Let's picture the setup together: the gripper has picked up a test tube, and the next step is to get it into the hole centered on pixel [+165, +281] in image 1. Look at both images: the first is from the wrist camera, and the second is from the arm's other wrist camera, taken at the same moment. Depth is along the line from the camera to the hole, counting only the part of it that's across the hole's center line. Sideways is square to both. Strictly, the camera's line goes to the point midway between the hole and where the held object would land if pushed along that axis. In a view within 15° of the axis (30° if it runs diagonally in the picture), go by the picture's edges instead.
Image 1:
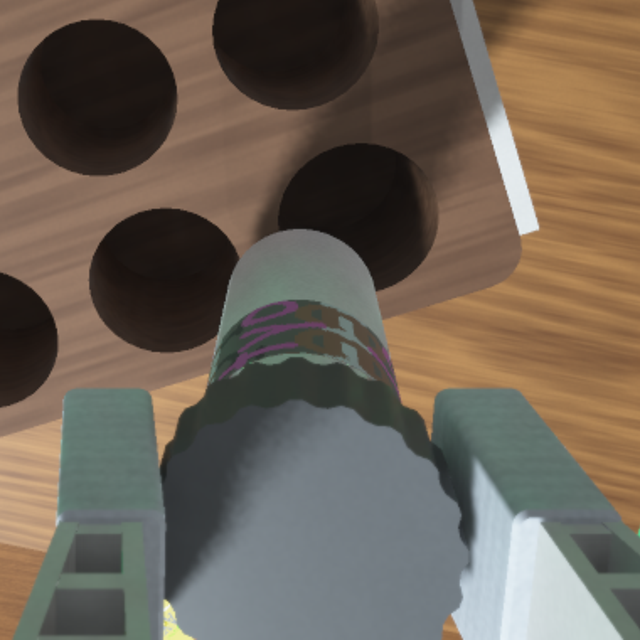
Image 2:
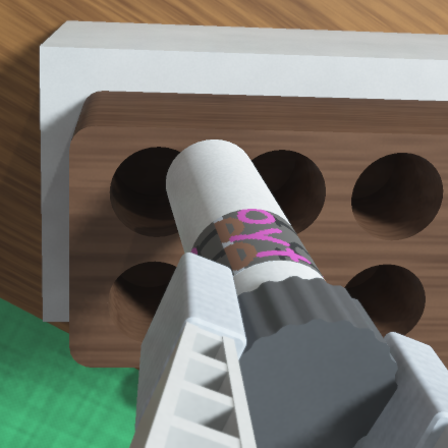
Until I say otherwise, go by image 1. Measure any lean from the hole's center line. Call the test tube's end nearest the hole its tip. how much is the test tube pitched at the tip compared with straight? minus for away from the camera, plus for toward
-6°
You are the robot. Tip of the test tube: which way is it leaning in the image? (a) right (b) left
a
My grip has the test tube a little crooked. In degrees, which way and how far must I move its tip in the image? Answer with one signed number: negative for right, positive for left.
6°
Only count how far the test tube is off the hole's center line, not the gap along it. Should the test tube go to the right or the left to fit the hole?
It should go to the left.
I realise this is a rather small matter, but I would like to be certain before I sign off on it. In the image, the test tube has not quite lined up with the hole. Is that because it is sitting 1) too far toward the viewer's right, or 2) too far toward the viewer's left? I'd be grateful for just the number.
1
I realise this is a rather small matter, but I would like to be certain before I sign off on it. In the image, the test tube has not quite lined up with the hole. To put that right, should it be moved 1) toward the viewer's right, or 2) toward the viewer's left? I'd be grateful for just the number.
2
